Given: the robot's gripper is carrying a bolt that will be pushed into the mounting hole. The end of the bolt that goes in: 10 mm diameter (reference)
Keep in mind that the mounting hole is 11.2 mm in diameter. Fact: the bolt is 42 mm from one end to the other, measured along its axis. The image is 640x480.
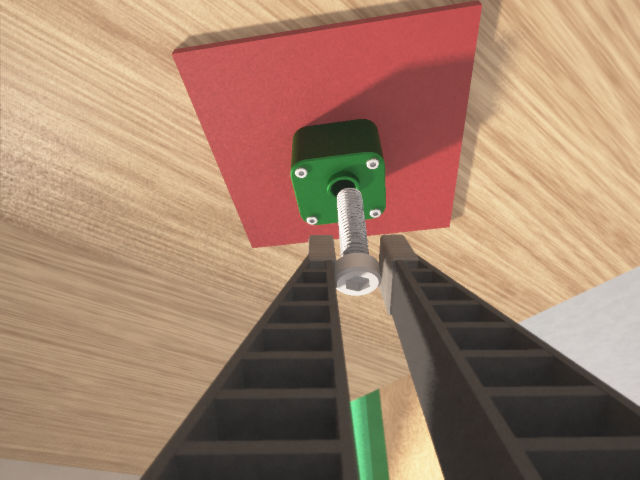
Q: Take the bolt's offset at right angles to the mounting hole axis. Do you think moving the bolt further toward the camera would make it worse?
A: Yes

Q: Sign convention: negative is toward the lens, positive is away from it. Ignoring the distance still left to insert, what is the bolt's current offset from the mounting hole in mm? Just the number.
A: -13.0

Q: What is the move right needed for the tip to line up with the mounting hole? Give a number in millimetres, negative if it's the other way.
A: -2.1

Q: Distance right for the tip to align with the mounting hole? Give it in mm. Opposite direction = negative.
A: -2.1
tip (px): (349, 196)
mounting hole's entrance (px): (343, 190)
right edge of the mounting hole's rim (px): (356, 188)
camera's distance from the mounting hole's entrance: 17.9 cm

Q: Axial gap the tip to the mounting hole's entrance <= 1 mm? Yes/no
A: no
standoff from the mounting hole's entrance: 19.5 mm
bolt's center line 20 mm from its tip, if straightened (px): (352, 233)
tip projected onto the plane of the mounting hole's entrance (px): (346, 166)
